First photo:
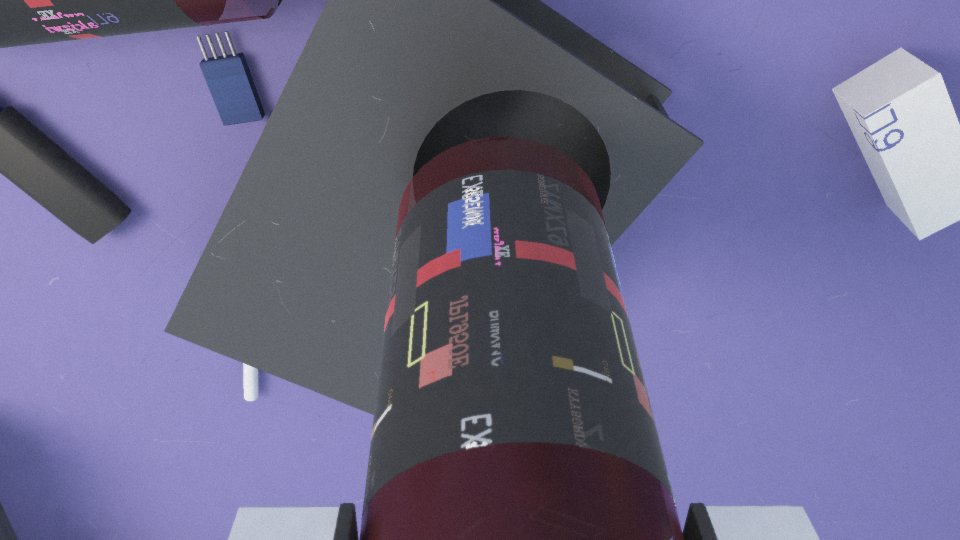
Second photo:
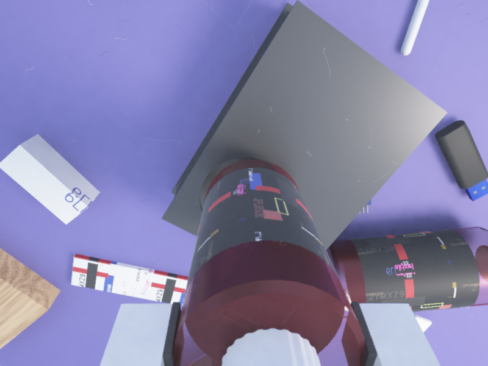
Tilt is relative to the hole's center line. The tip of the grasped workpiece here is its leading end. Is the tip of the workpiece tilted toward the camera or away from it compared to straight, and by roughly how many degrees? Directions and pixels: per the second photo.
Away from the camera, 5°
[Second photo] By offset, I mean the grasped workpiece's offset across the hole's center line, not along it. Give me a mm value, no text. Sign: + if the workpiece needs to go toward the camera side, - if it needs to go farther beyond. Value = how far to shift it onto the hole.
-3
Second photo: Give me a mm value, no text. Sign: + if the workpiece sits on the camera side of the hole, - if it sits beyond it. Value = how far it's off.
3
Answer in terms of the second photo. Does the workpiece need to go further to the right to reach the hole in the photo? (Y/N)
N
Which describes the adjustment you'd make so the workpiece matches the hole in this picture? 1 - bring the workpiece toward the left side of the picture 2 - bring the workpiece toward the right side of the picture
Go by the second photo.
1
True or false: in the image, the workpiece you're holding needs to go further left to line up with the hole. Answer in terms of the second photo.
True
